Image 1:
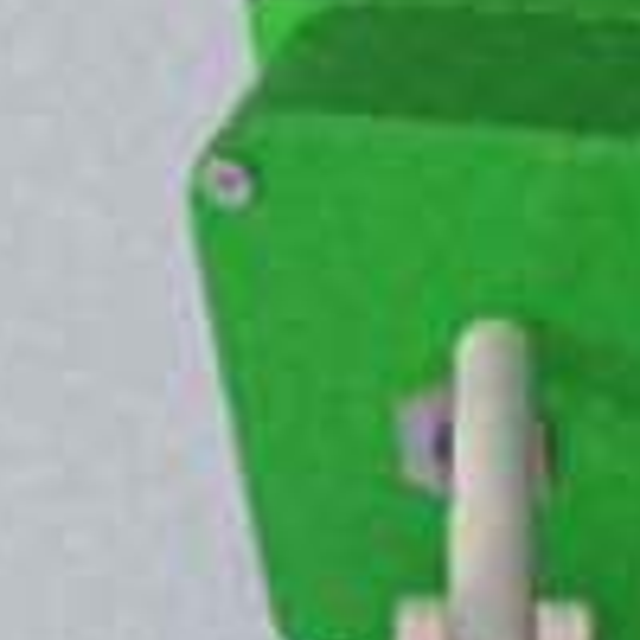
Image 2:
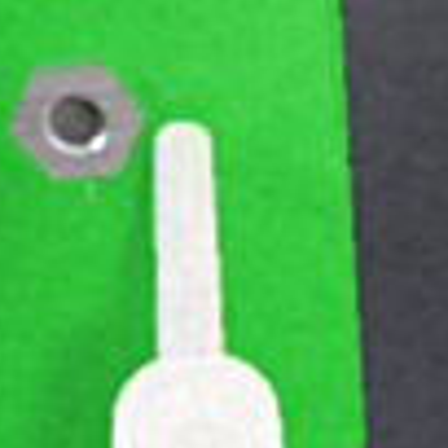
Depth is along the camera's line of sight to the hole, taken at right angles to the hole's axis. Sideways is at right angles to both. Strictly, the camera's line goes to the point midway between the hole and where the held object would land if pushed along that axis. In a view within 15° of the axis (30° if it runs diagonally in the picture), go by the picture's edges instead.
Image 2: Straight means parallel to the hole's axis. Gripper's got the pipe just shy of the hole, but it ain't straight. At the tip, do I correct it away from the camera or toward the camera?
Away
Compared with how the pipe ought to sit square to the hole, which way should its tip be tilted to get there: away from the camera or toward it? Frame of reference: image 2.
Away from the camera
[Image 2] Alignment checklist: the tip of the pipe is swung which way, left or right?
left
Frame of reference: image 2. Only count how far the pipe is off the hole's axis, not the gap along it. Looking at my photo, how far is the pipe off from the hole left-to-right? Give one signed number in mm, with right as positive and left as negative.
+11.8 mm
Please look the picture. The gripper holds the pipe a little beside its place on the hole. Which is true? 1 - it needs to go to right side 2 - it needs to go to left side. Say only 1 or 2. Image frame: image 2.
2
